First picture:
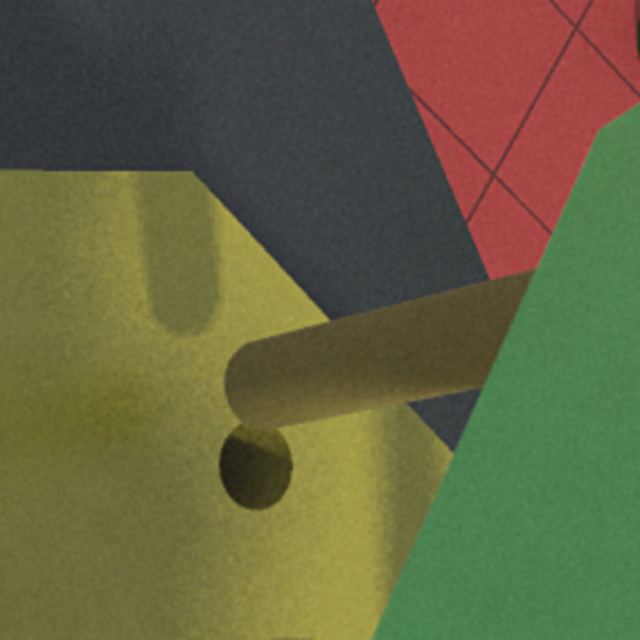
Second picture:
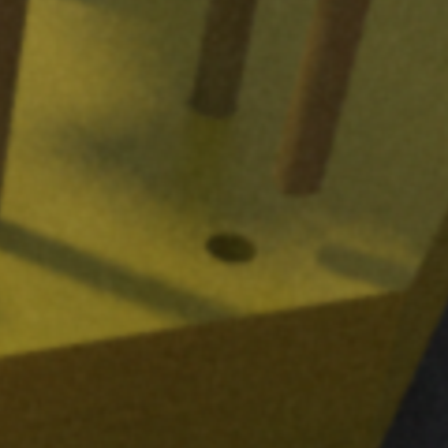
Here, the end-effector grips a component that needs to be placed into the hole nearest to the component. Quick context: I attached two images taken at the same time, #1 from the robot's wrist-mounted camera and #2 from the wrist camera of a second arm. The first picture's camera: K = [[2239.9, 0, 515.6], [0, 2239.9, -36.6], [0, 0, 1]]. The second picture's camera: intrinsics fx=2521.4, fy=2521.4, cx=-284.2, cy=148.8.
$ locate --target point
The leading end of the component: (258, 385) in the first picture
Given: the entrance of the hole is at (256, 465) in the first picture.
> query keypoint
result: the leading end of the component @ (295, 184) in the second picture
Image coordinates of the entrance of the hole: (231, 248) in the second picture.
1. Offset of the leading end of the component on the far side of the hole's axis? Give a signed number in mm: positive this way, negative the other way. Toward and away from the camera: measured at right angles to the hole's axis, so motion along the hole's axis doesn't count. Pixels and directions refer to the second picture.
3.8

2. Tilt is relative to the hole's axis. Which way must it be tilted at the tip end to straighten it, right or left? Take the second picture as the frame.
right

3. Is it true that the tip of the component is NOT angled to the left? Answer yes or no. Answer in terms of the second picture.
no

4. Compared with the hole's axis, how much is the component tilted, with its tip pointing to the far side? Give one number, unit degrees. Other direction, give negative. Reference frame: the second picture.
-2
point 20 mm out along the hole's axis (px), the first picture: (442, 440)
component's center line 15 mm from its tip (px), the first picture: (395, 354)
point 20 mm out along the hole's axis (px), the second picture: (261, 104)
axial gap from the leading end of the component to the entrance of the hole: 7.9 mm
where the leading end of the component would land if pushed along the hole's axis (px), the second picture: (283, 240)
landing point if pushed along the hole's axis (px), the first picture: (190, 398)
